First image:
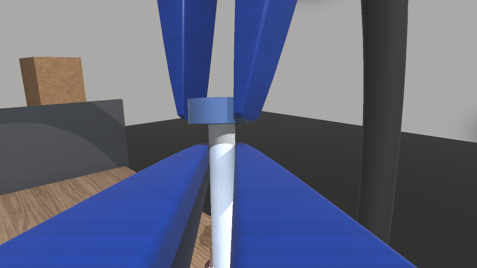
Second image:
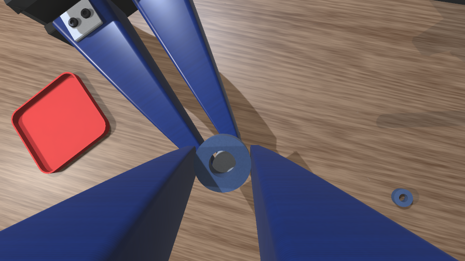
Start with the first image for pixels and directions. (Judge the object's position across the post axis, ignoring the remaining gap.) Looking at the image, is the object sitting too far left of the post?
Yes
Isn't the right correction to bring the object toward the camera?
No
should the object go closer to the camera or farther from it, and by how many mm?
farther from the camera, 2.3 mm
